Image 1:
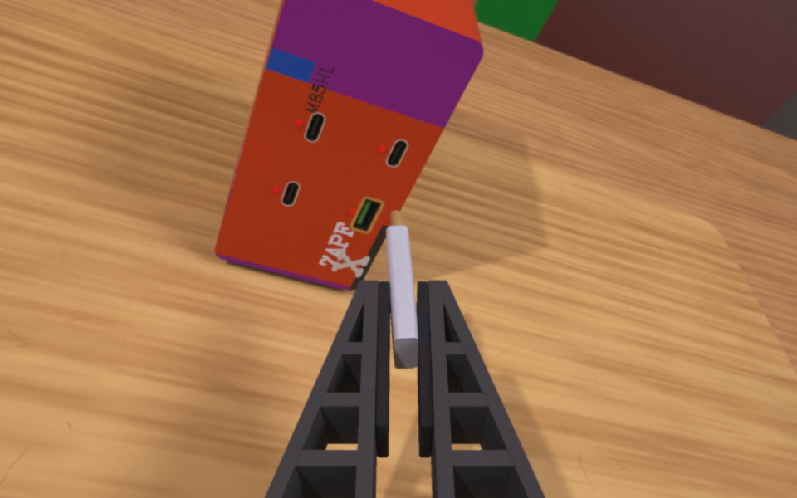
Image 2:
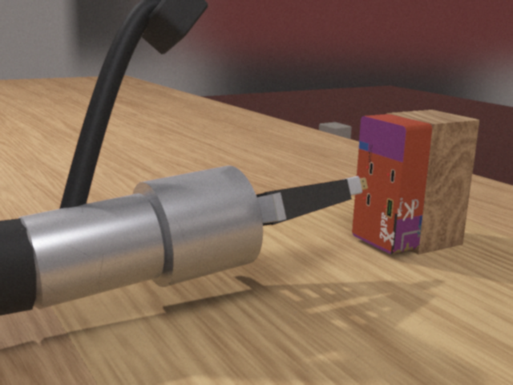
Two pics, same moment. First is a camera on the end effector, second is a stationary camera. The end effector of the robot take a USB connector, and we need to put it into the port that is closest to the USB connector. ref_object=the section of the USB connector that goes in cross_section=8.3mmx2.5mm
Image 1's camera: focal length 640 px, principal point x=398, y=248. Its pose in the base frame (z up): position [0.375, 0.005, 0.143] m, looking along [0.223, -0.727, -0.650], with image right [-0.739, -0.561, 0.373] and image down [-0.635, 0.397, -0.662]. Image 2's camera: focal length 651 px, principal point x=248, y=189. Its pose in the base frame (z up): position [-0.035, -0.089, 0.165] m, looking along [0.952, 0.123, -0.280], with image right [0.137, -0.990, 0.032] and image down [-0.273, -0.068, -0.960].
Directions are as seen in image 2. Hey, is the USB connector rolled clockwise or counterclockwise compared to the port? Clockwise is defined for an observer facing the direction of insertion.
Counterclockwise

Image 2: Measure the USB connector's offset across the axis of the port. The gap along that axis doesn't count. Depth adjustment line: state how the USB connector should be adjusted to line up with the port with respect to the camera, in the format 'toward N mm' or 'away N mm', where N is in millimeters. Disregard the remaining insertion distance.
toward 1 mm

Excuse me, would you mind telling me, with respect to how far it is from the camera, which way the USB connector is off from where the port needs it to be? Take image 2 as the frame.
Too far from the camera

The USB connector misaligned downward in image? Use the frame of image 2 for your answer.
Yes

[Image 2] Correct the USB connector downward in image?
No

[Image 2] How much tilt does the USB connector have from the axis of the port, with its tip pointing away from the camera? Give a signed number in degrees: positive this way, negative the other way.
3

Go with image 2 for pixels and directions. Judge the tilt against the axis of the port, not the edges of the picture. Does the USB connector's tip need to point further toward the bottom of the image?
Yes

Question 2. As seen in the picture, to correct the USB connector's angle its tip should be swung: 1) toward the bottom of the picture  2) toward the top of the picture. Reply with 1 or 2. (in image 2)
1
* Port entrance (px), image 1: x=397, y=153
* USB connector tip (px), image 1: x=395, y=221
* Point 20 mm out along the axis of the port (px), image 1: x=398, y=200
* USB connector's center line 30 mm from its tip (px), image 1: x=403, y=318
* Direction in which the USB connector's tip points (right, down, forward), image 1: [-0.06, -0.74, 0.67]
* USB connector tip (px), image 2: x=365, y=183
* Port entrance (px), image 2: x=392, y=176
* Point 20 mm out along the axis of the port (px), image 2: x=371, y=179
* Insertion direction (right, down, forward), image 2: [0.86, -0.12, 0.50]
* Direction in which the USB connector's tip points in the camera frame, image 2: [0.83, -0.16, 0.53]
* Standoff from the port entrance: 25 mm
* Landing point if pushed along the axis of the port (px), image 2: x=392, y=179
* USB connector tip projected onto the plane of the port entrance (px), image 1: x=393, y=160
